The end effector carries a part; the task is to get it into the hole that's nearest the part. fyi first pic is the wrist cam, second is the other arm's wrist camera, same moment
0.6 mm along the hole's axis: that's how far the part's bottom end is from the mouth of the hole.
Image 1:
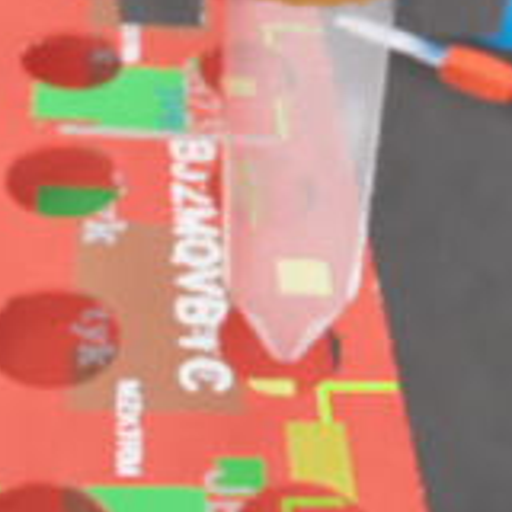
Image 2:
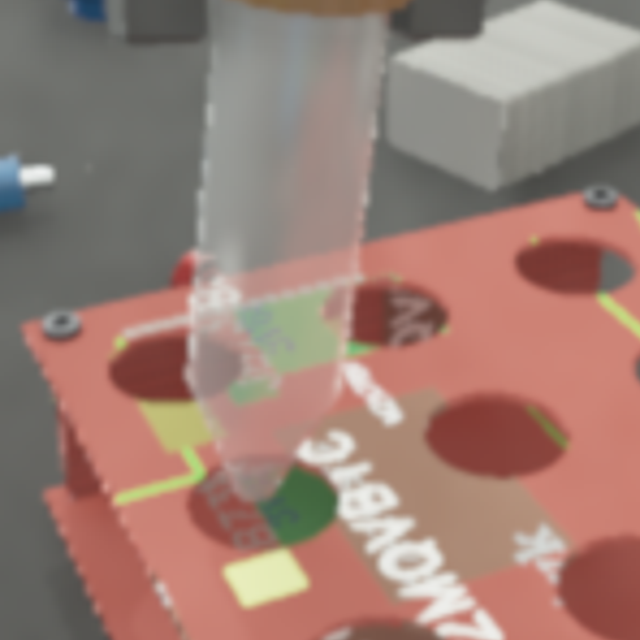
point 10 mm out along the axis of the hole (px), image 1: (289, 302)
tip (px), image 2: (253, 490)
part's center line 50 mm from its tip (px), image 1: (301, 114)
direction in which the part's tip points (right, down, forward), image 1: [-0.02, 0.71, 0.70]
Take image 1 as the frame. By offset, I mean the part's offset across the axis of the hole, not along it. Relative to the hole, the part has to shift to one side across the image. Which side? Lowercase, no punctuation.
left
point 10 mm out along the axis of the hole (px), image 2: (261, 444)
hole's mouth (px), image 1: (279, 341)
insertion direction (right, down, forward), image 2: [0.01, 0.86, 0.51]
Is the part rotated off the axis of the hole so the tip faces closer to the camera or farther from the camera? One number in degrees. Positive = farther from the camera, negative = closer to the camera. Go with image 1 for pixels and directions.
+2
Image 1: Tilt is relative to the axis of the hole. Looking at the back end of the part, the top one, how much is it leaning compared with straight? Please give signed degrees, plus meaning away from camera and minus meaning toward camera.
-2°
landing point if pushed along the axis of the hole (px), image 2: (253, 493)
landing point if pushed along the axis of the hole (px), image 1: (285, 351)
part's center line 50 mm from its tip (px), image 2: (285, 172)
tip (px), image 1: (286, 348)
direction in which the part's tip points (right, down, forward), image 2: [-0.10, 0.87, 0.48]
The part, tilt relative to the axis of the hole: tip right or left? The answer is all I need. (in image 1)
right
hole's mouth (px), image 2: (264, 500)
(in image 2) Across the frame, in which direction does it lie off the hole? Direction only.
left
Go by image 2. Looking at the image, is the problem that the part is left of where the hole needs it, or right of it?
It's left of it.
